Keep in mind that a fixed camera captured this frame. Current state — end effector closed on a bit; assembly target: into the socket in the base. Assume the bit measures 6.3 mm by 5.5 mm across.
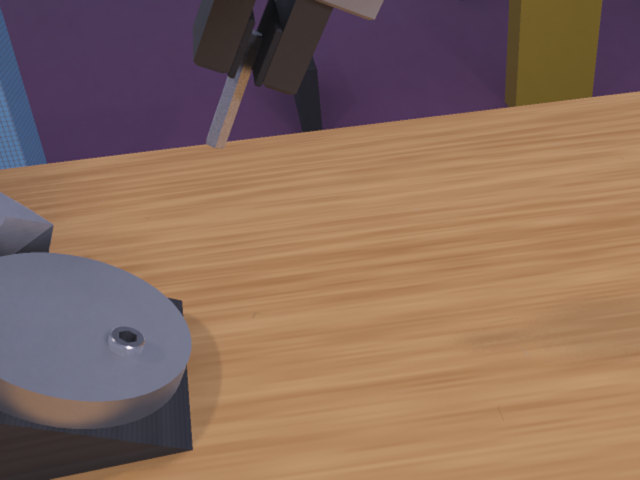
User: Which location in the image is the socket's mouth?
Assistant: (128, 336)
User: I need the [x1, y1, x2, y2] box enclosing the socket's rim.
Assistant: [118, 330, 136, 342]
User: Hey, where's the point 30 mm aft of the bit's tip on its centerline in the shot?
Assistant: (247, 49)
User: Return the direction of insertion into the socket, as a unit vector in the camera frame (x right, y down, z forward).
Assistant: [-0.36, 0.84, 0.41]
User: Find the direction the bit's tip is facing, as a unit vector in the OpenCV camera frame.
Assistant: [-0.36, 0.84, 0.41]
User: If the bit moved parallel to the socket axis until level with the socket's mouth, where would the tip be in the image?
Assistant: (152, 327)
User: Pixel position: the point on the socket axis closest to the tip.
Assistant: (190, 147)
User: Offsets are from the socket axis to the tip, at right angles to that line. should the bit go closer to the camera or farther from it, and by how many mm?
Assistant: closer to the camera, 8.6 mm
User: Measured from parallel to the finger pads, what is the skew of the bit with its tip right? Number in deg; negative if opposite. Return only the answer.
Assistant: 0
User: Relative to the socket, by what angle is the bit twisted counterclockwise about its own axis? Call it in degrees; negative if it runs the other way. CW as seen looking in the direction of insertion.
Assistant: -5
